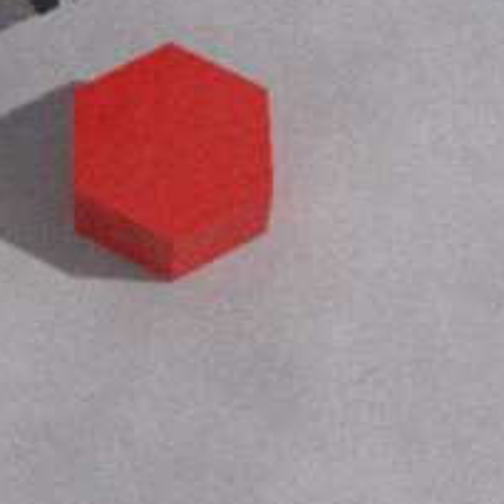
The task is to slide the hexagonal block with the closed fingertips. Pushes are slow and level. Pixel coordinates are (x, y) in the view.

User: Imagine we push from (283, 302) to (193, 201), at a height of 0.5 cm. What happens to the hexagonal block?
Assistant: It slides along with almost no turn.
